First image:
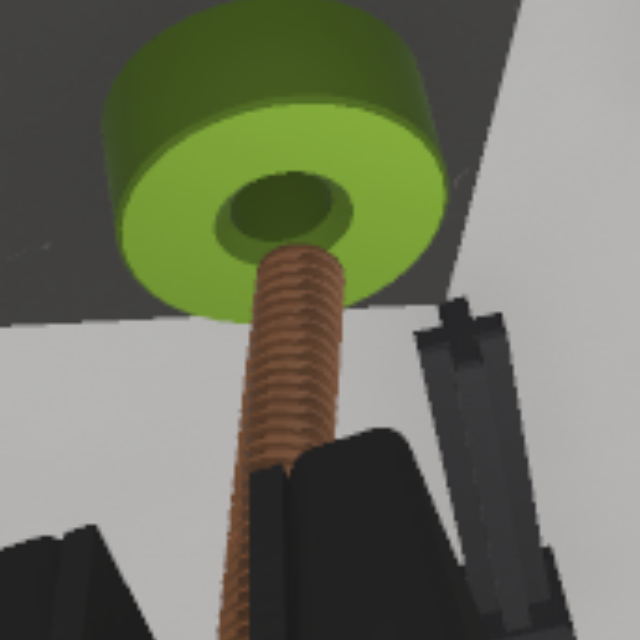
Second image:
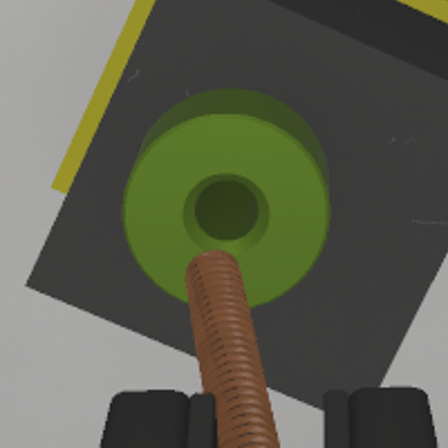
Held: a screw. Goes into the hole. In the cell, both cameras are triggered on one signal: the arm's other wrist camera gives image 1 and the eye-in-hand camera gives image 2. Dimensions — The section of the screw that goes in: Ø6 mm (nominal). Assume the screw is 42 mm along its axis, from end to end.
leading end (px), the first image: (301, 273)
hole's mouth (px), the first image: (283, 220)
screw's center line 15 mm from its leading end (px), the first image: (285, 445)
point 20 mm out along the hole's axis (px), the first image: (331, 454)
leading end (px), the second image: (212, 272)
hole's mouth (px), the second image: (226, 214)
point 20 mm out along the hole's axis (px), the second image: (214, 294)
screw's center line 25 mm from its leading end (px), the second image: (243, 432)
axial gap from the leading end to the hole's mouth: 8 mm
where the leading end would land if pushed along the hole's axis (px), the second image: (217, 242)
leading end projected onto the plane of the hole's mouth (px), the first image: (283, 186)
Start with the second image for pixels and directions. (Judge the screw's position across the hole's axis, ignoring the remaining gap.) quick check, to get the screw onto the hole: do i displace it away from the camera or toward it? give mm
toward the camera, 3 mm
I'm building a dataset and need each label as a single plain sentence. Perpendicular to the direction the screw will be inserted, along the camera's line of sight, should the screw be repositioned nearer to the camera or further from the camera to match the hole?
It should be repositioned nearer to the camera.
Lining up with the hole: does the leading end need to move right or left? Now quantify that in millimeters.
right, 1 mm
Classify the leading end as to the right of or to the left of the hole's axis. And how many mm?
left, 1 mm
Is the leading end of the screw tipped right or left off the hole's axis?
left
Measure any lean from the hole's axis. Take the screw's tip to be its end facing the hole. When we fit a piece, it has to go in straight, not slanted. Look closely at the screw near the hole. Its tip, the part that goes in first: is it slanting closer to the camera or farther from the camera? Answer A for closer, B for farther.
A
